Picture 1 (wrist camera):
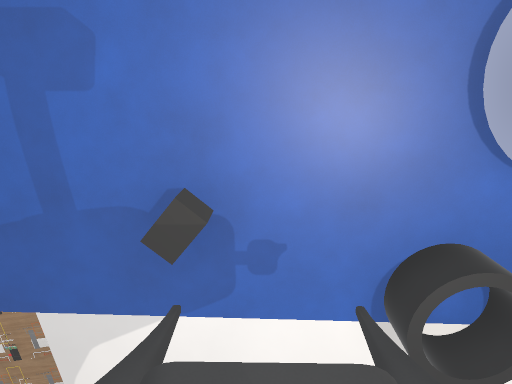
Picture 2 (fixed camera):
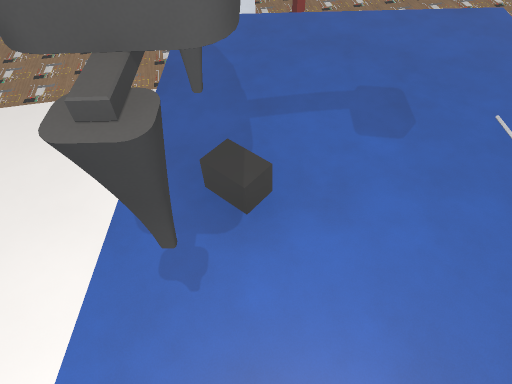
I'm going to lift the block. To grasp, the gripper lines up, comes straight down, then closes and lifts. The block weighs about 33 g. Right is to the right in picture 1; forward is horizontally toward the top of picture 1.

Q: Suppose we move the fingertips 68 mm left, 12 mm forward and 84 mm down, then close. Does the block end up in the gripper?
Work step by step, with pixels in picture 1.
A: Open fingertips: (118, 227) and (236, 227)
Their height above the table: 18 mm
Way in: clear.
The fingers overlap it by 11 mm from their tips.
Width at the pads: 42 mm
Once gripped, the pads press on it about 20° from head-on.
Weight: about 33 g
Center of mass: (178, 225), 1 mm horizontally from the middle of where it's gripped
The pads can hold that.
Answer: Yes.

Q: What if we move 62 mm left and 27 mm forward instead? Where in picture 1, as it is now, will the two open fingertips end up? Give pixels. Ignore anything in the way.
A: (55, 260) and (232, 260)

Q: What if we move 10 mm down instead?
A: (185, 298) and (351, 299)

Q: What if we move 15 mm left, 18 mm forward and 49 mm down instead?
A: (174, 239) and (314, 240)

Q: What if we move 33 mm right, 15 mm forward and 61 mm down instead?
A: (250, 237) and (383, 237)

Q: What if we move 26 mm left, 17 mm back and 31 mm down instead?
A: (153, 302) and (298, 303)

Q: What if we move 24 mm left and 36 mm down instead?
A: (157, 274) and (302, 274)

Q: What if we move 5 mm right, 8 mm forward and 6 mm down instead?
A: (192, 288) and (363, 289)
